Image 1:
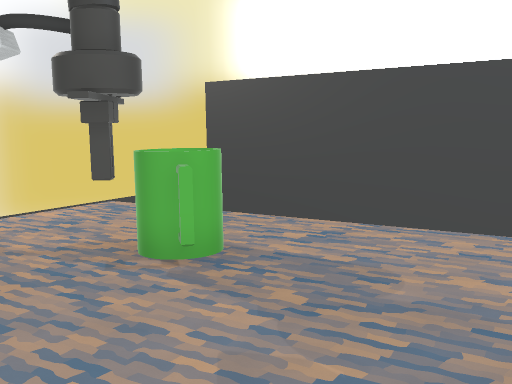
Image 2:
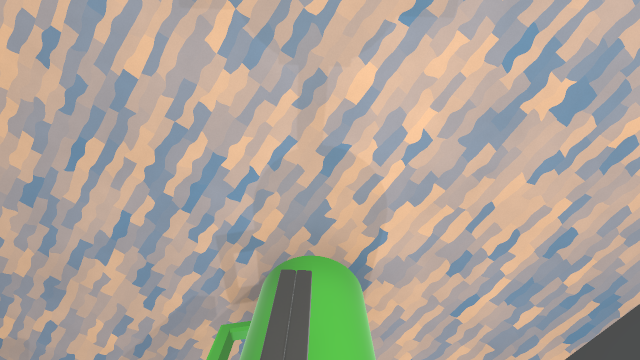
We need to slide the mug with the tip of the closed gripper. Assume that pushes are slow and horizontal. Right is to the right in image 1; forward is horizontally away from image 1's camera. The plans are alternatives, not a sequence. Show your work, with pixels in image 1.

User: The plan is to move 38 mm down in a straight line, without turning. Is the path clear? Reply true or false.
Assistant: Path of the gripper's tip: [103, 180] to [105, 217]
Height above the table: 74 mm to 35 mm
Nothing is in the way.
Answer: true

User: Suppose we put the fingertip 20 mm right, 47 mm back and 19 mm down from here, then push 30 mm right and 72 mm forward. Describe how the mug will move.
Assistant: Center of mass: [180, 208]
Path: [111, 204] to [158, 194]
Looking along the push, its line passes 32 mm left of the center of mass.
Pushing on the left turns it clockwise.
Answer: It slides, and turns clockwise by about 45° (seen from above).

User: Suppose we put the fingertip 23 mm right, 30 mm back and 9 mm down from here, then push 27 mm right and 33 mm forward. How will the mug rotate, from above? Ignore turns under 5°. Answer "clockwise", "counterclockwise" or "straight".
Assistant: Center of mass: [180, 208]
Path: [119, 191] to [154, 187]
Looking along the push, its line passes 20 mm left of the center of mass.
Pushing on the left turns it clockwise.
Answer: clockwise

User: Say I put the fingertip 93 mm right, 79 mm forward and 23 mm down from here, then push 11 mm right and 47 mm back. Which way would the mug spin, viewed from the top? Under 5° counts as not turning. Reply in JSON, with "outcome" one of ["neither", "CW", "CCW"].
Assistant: Center of mass: [180, 208]
Path: [205, 191] to [211, 196]
Looking along the push, its line passes 35 mm left of the center of mass.
Pushing on the left turns it clockwise.
Answer: {"outcome": "CW"}

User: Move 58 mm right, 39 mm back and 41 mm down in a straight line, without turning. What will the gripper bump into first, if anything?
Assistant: Path of the gripper's tip: [103, 180] to [156, 226]
Height above the table: 74 mm to 32 mm
After 34 mm, a finger hits the mug at [134, 151].
Answer: The mug

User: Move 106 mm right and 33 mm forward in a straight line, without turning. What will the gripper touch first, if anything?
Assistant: Path of the gripper's tip: [103, 180] to [212, 175]
Height above the table: 74 mm to 74 mm
After 22 mm, a finger hits the mug at [134, 150].
Answer: The mug

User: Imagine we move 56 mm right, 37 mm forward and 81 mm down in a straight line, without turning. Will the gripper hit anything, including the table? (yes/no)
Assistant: Path of the gripper's tip: [103, 180] to [168, 249]
Height above the table: 74 mm to -7 mm
After 36 mm, a finger hits the mug at [134, 150].
Answer: yes
